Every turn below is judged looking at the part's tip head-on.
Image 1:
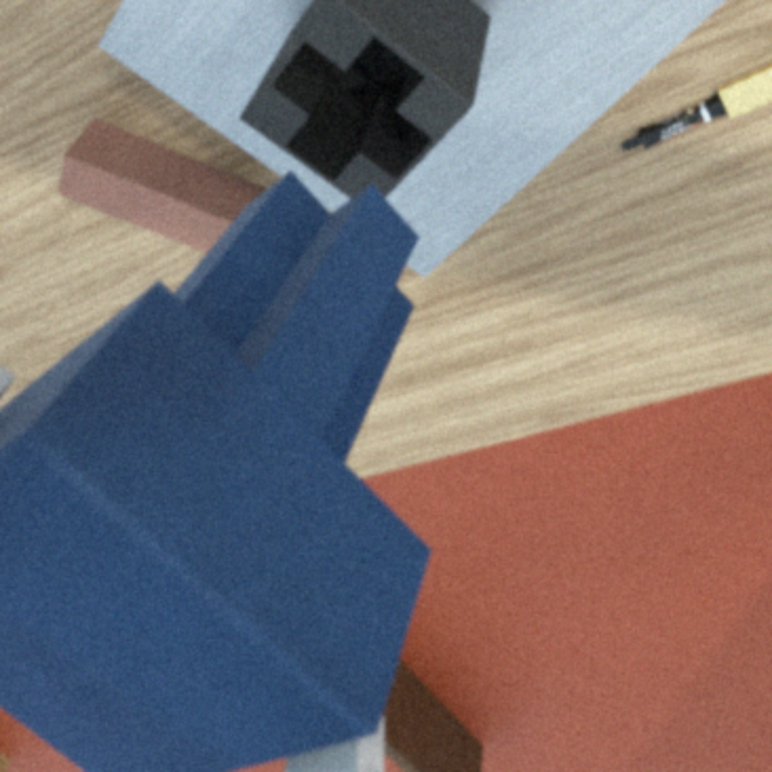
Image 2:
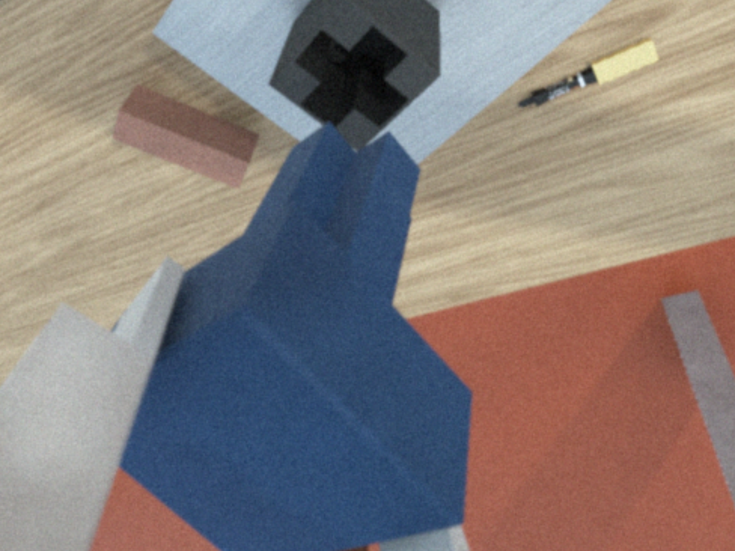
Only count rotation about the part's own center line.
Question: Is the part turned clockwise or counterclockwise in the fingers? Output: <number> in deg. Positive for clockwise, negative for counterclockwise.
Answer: -11

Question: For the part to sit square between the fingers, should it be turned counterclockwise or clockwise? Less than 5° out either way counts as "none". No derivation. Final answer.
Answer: Clockwise
